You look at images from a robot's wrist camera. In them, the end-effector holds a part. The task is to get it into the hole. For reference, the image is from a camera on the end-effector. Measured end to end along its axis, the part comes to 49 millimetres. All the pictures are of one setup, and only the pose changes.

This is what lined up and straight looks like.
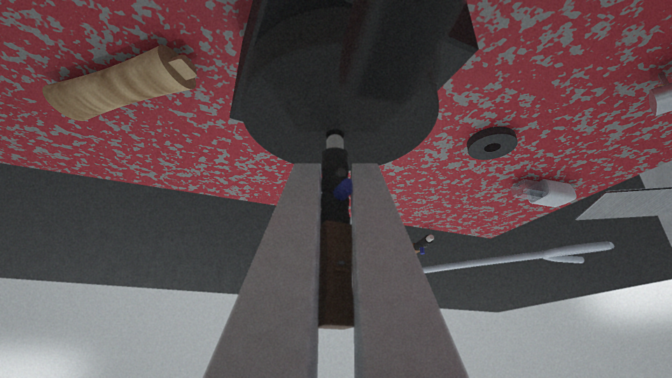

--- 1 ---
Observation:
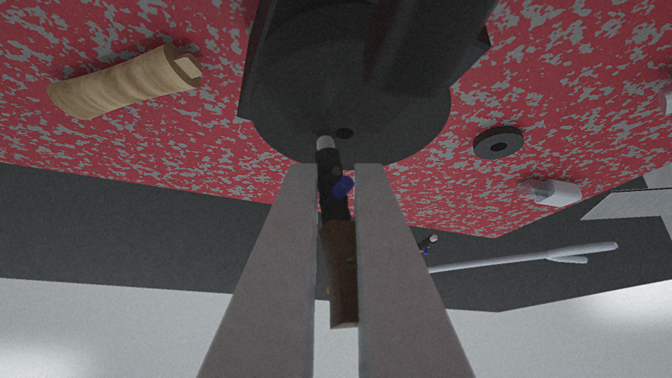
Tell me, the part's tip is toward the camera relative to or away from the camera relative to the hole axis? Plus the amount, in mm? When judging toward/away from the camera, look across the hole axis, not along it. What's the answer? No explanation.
1.6 mm away
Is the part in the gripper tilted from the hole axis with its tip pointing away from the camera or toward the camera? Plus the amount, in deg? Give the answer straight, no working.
2° away
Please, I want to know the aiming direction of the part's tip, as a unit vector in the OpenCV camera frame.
[-0.13, -0.87, 0.48]

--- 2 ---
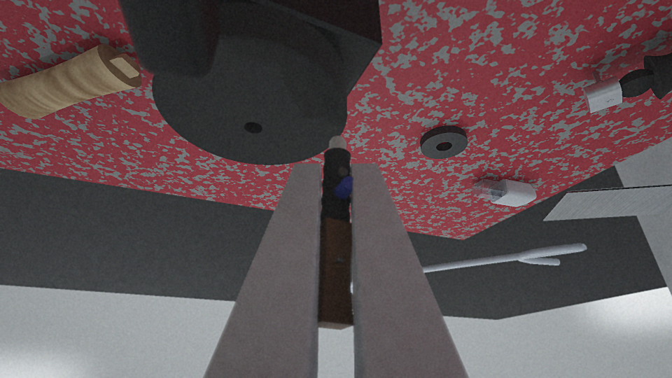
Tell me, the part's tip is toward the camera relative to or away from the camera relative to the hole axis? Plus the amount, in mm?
4.4 mm toward
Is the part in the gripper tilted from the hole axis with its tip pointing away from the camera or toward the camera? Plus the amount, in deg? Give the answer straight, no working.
2° away
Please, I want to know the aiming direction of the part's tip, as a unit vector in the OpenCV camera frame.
[0.03, -0.86, 0.51]

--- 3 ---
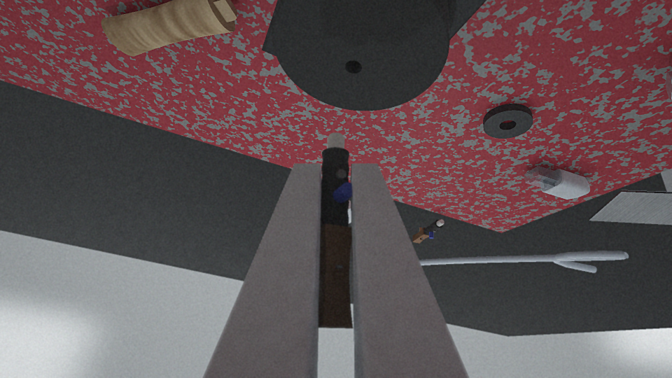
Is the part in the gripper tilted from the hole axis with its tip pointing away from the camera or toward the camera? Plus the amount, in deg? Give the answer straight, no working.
6° toward
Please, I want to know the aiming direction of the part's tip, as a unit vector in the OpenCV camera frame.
[0.02, -0.93, 0.36]

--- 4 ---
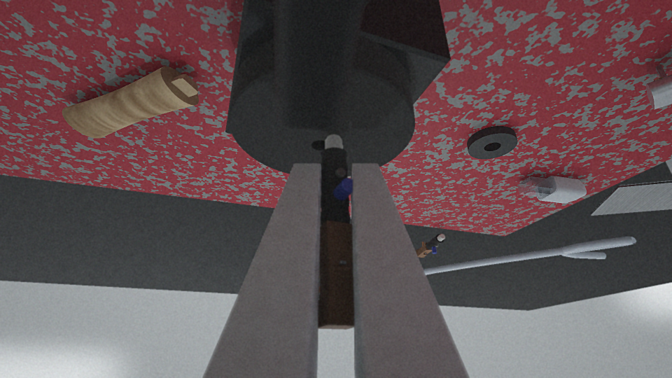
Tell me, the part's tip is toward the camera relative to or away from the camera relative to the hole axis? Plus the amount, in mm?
6.4 mm toward
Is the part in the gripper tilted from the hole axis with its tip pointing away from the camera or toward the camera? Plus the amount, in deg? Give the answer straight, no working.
0°
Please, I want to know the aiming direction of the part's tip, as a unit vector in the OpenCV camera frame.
[-0.02, -0.89, 0.46]

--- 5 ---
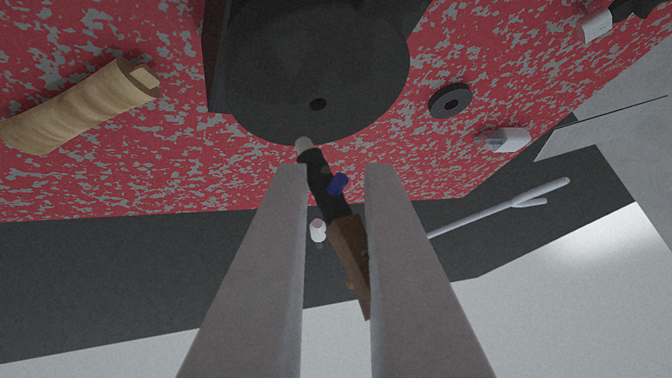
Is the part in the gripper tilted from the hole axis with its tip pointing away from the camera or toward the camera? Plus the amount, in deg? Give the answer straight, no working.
3° toward
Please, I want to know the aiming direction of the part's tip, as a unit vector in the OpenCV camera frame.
[-0.41, -0.82, 0.39]

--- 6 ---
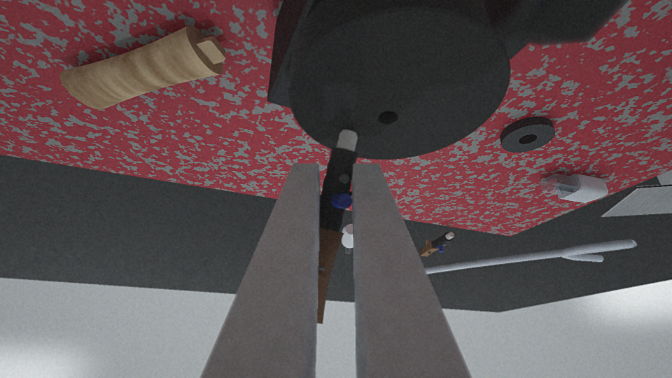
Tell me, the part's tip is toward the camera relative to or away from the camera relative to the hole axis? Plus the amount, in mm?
3.8 mm away
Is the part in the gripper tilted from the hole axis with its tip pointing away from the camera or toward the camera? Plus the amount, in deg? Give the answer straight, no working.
20° toward
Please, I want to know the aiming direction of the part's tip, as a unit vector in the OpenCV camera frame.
[0.23, -0.97, 0.10]

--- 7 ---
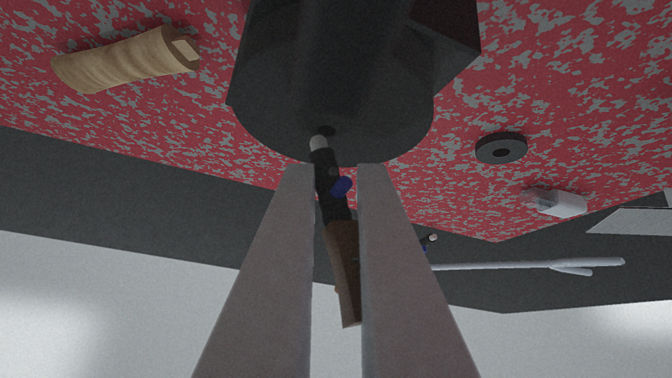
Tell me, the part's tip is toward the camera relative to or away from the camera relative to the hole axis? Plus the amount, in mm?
2.7 mm away
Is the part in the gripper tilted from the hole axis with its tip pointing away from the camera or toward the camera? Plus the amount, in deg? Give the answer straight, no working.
3° away
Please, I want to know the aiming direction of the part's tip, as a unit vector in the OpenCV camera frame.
[-0.23, -0.87, 0.43]
